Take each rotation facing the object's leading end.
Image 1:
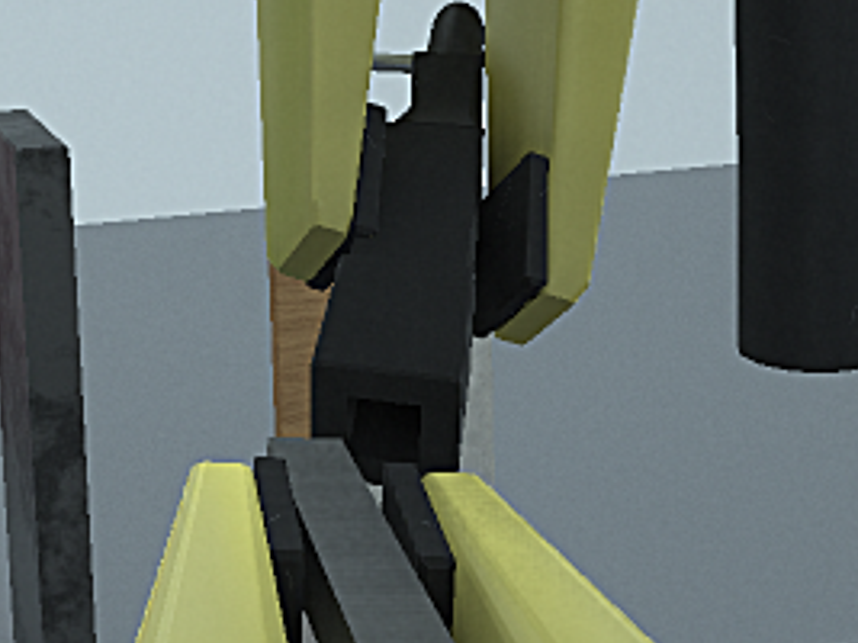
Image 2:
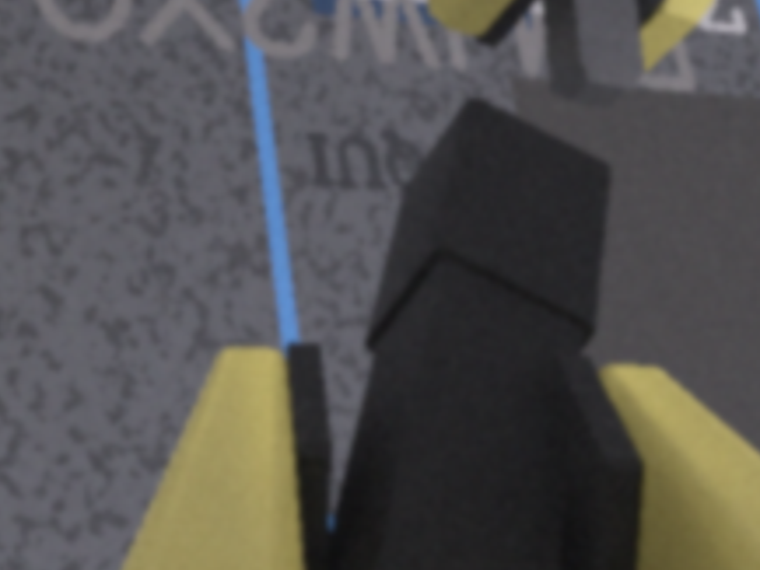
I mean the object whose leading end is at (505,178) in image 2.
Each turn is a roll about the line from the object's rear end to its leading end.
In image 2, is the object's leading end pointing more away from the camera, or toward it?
Away
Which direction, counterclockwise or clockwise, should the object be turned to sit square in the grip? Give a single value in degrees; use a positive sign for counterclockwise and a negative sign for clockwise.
-22
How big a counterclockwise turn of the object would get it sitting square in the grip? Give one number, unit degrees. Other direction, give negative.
-22
